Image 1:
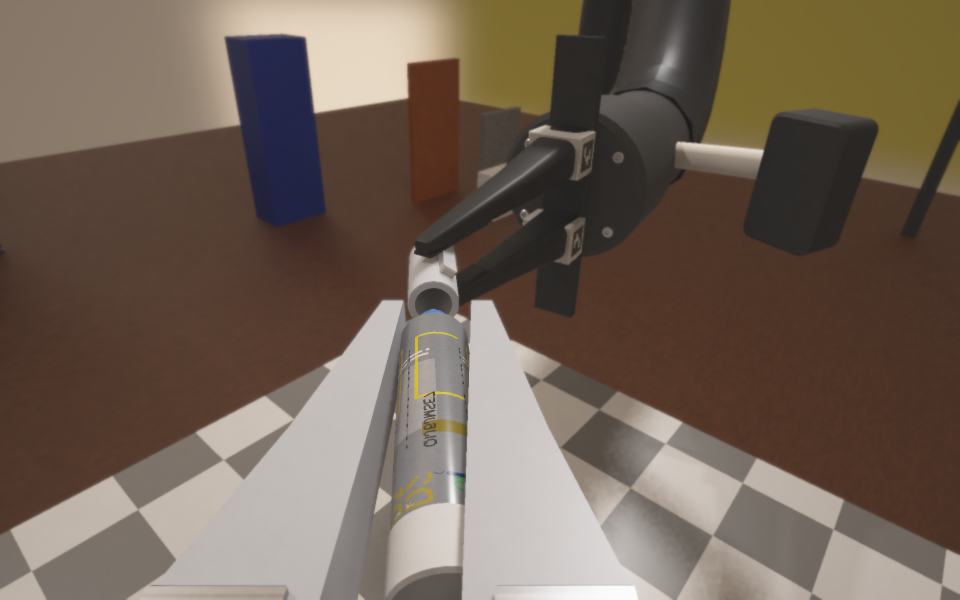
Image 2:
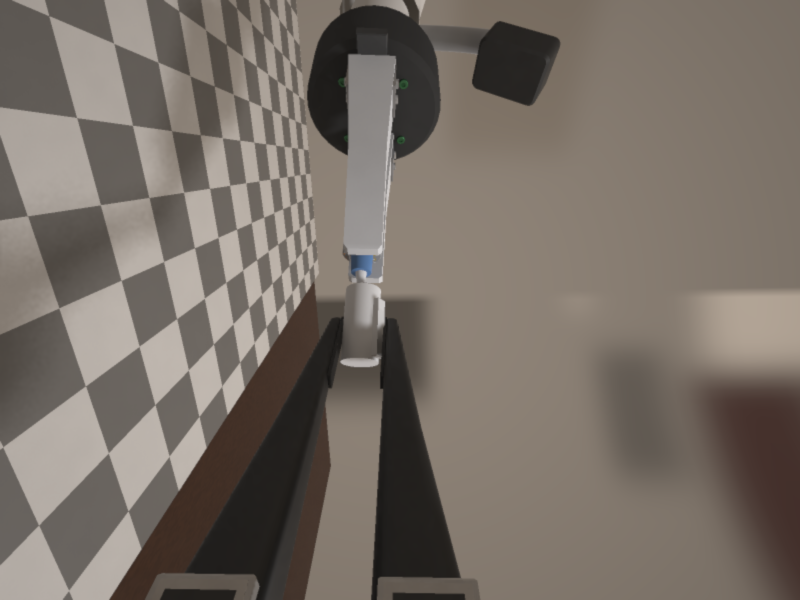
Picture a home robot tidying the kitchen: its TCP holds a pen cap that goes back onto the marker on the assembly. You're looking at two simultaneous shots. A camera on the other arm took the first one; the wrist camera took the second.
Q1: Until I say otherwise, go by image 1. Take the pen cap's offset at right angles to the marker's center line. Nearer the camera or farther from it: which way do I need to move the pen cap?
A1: Farther from it.
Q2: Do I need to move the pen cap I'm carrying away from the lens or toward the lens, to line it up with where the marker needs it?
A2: I need to move it away from the lens.
